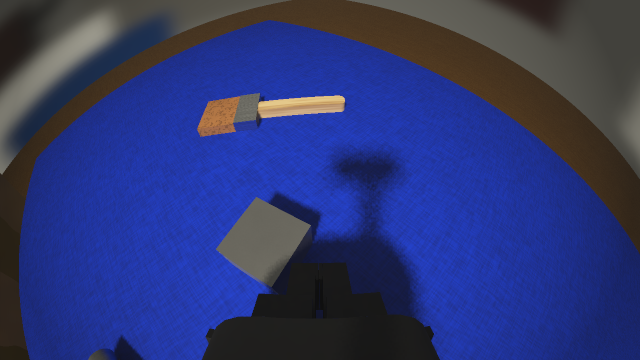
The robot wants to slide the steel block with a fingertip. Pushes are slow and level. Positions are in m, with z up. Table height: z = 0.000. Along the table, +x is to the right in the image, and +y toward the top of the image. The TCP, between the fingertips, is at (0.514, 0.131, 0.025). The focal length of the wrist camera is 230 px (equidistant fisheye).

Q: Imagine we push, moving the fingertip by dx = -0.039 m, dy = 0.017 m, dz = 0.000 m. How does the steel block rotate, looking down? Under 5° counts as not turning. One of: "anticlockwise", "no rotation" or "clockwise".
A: clockwise
